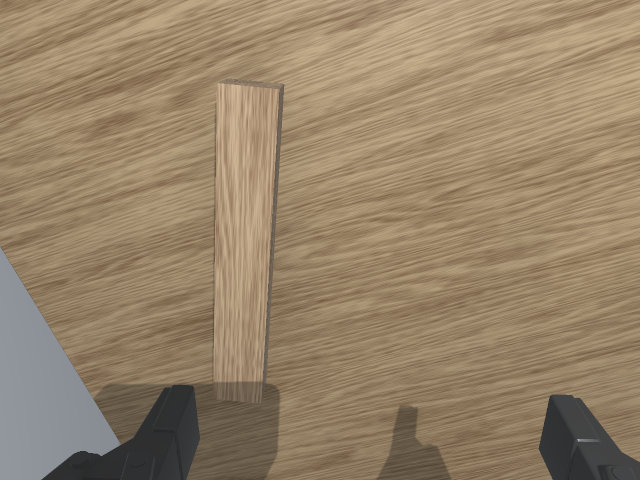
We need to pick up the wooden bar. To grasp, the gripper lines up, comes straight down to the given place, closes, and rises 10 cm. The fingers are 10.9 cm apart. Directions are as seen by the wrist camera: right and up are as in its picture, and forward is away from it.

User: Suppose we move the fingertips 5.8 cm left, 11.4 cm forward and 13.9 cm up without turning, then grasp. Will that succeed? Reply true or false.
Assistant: true

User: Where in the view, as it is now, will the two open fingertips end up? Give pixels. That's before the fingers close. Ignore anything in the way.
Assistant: (140, 85) and (342, 86)

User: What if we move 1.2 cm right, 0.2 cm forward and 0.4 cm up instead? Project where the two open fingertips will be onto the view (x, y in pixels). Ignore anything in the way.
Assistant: (235, 399) and (579, 408)

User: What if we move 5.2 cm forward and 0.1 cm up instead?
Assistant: (226, 370) and (489, 376)

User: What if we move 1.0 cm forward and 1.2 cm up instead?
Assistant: (204, 368) and (530, 376)

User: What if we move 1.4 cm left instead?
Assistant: (154, 412) and (498, 421)
